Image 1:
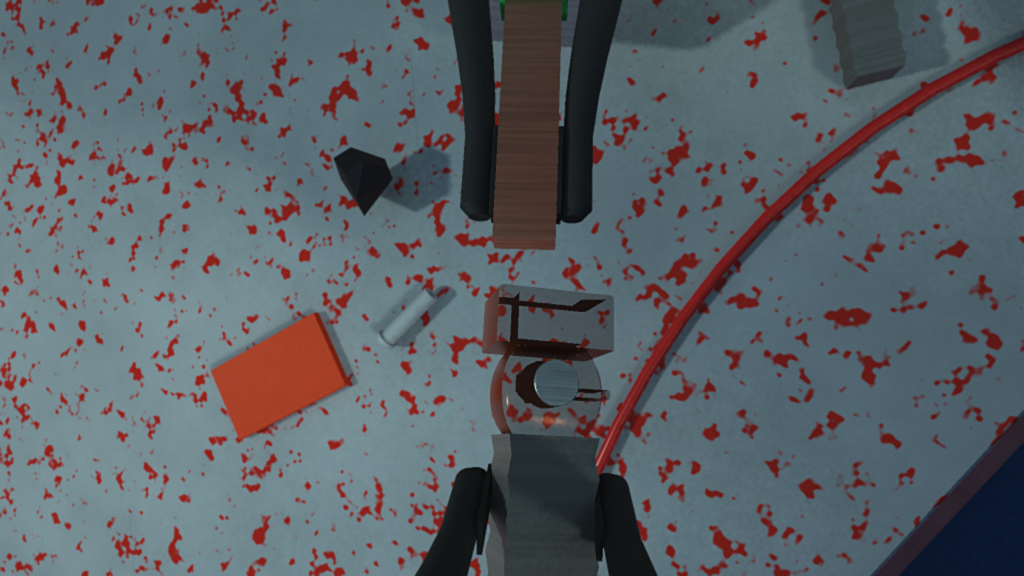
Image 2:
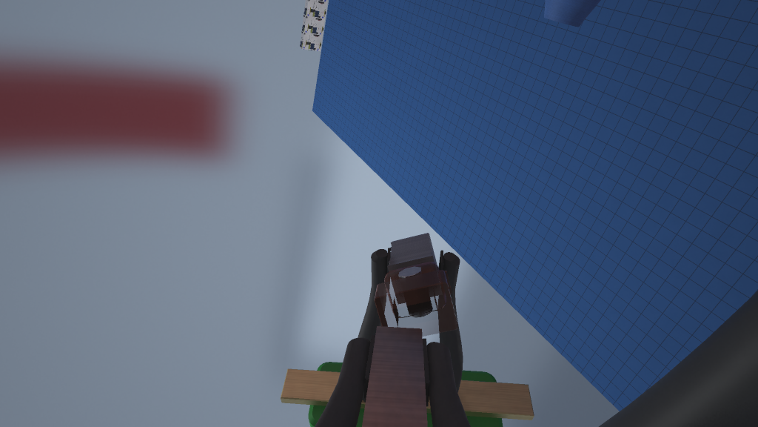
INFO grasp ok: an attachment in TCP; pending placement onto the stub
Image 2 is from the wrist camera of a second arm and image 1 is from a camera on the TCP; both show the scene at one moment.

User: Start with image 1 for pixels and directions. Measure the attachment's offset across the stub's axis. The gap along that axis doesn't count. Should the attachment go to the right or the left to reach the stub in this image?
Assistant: The left
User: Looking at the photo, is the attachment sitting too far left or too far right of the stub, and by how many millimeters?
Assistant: Too far right, 4.8 mm
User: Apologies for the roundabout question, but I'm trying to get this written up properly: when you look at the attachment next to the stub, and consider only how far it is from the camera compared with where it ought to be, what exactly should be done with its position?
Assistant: Move it closer to the camera
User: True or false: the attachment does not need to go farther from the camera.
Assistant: True
